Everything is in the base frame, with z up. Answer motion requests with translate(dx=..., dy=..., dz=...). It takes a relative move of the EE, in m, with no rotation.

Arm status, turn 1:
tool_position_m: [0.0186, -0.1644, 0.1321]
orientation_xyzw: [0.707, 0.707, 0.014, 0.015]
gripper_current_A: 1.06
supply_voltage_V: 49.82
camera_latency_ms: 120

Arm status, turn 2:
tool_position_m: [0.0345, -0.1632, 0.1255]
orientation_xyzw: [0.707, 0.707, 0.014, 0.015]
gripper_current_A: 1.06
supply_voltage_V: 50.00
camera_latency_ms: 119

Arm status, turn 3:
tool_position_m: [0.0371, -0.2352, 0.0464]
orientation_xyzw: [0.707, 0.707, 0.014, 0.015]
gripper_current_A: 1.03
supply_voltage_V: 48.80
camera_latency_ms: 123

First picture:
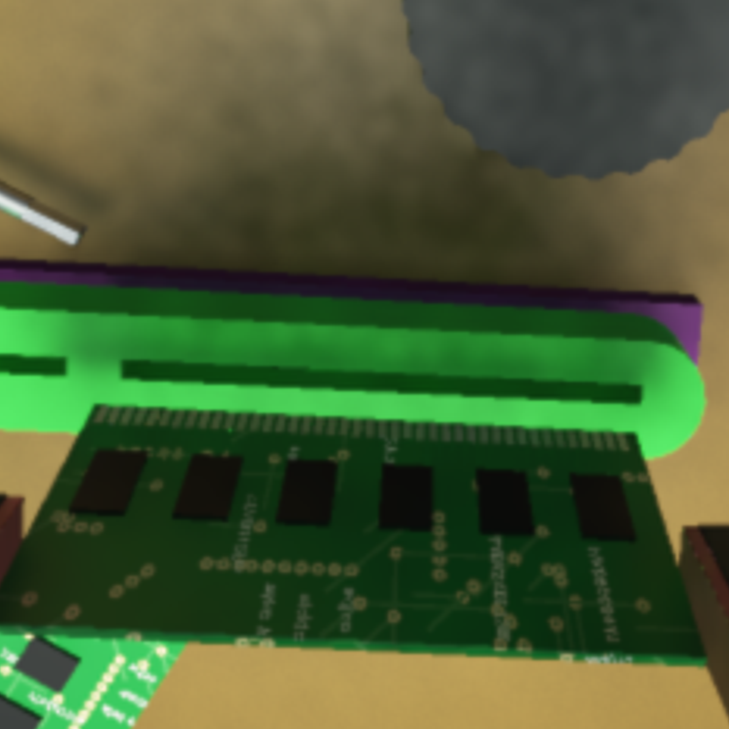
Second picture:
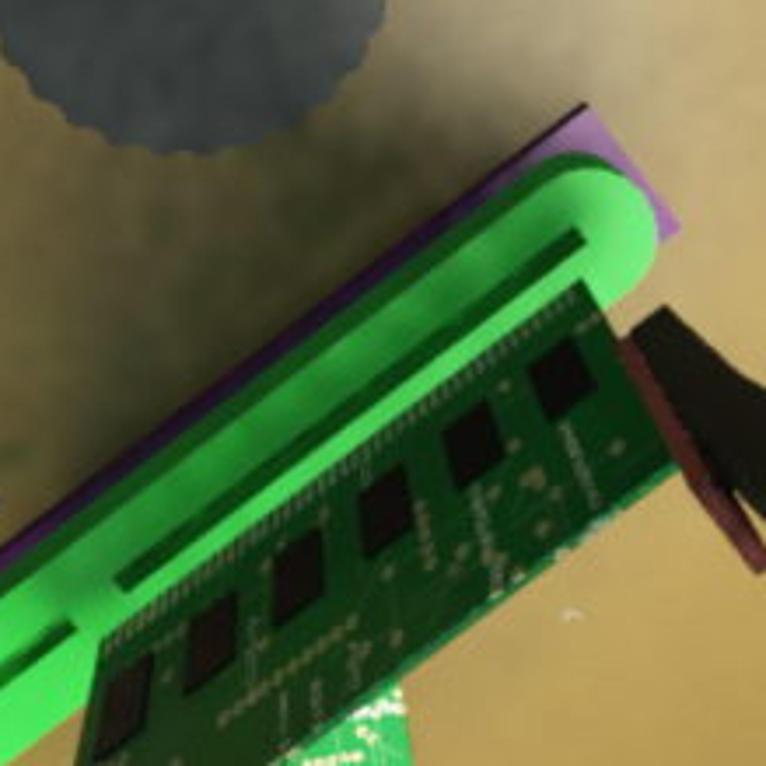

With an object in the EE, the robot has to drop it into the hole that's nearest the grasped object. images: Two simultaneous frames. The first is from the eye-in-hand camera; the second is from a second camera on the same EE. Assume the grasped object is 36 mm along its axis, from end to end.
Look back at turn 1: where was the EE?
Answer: [0.0186, -0.1644, 0.1321]
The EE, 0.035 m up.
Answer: translate(dx=0.0000, dy=0.0000, dz=0.0350)
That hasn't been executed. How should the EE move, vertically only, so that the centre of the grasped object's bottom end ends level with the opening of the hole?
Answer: translate(dx=0.0000, dy=0.0000, dz=-0.0082)
